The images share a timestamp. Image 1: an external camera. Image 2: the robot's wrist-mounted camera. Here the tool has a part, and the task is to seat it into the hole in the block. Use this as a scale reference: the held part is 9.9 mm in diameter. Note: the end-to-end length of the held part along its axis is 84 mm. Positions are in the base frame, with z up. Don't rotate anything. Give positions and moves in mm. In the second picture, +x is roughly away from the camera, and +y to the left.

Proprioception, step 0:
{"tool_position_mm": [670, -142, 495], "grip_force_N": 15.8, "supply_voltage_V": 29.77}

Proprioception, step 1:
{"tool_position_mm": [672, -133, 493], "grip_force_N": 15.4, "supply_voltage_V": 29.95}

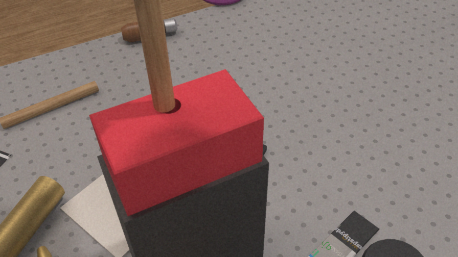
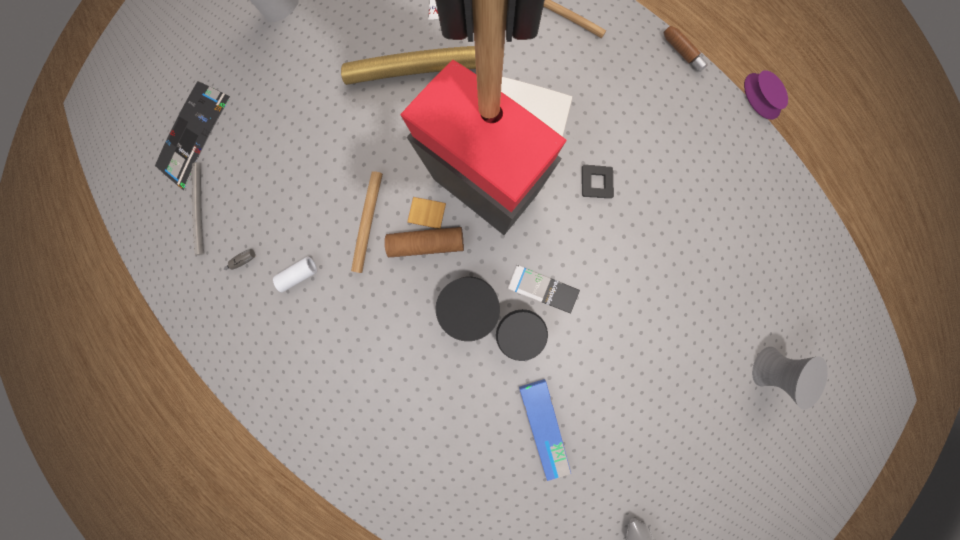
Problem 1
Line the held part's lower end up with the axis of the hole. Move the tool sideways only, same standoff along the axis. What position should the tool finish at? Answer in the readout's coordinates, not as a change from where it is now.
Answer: [670, -134, 493]
